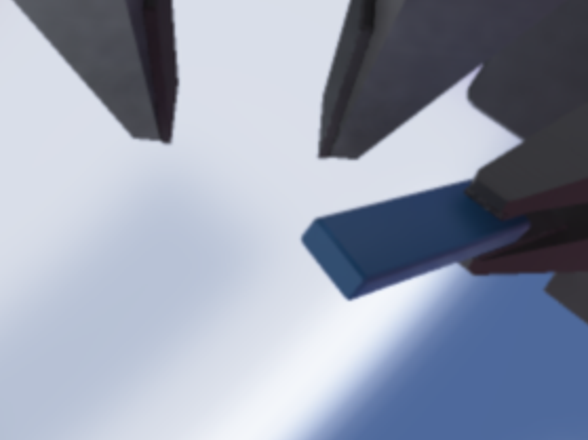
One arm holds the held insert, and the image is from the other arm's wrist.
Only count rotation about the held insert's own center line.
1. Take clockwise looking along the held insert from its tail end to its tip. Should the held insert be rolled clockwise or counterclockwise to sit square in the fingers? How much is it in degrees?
Clockwise, 12.5 deg

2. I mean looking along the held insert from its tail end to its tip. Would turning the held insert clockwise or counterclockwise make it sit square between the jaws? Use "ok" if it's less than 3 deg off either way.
Clockwise

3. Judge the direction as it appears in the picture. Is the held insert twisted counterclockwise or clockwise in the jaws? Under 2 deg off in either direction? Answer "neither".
Clockwise
